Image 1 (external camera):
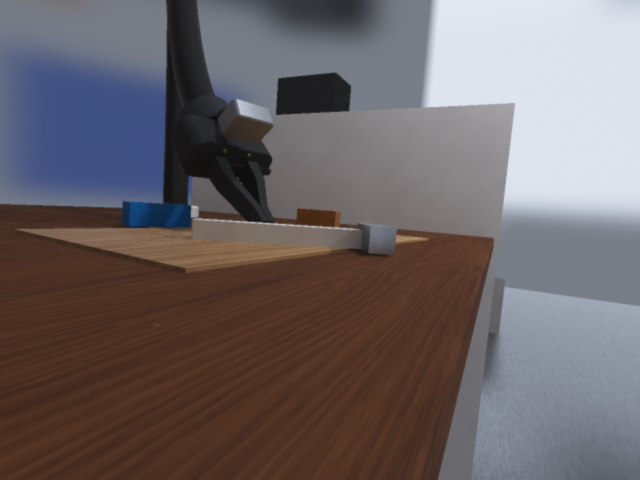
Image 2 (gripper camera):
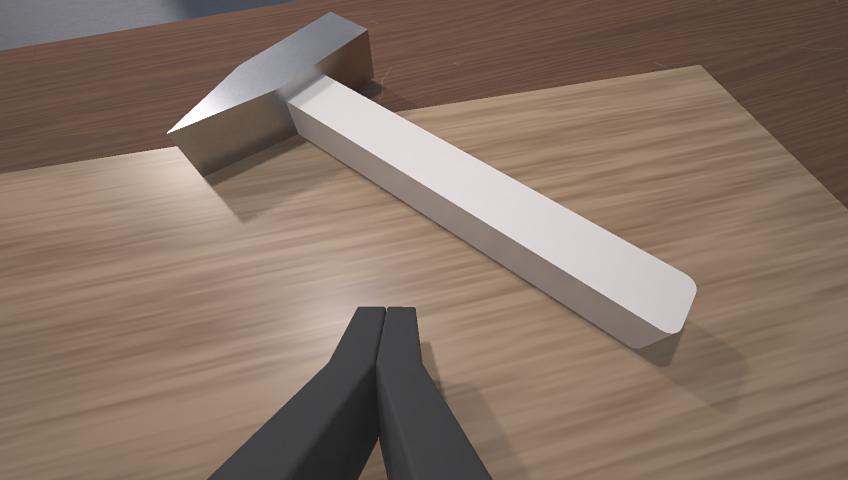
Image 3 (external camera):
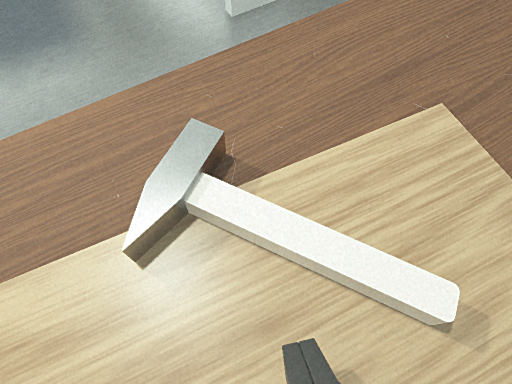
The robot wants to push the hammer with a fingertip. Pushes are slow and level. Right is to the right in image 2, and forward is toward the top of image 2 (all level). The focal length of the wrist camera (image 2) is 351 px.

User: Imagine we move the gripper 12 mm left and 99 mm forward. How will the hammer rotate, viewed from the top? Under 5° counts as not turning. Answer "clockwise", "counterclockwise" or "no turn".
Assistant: counterclockwise
